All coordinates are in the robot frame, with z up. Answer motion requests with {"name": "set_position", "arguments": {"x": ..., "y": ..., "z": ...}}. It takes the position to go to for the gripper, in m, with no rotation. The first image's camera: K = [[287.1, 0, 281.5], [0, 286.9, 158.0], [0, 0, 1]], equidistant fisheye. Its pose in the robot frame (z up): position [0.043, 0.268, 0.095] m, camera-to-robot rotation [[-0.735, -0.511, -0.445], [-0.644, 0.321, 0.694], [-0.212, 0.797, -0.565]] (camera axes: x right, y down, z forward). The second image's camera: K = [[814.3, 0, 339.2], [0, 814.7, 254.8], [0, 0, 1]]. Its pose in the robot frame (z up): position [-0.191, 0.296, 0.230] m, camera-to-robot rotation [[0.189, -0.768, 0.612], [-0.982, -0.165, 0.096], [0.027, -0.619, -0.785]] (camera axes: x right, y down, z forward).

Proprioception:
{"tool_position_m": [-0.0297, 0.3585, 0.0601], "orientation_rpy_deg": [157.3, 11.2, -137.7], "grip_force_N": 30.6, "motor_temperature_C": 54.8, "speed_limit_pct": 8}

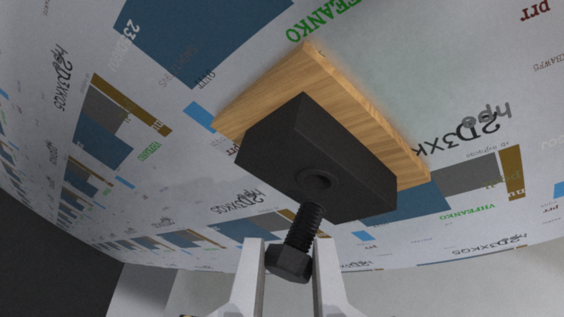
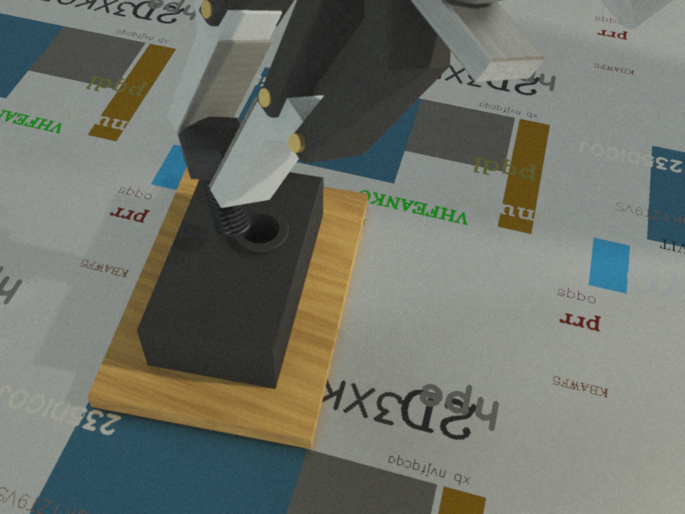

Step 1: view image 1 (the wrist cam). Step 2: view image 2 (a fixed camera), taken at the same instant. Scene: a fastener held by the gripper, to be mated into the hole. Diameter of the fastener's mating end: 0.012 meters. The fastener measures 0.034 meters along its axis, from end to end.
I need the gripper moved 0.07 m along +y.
{"name": "set_position", "arguments": {"x": -0.0297, "y": 0.4285, "z": 0.0601}}

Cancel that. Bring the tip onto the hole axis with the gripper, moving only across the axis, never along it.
{"name": "set_position", "arguments": {"x": -0.0233, "y": 0.3517, "z": 0.0601}}

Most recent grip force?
30.6 N
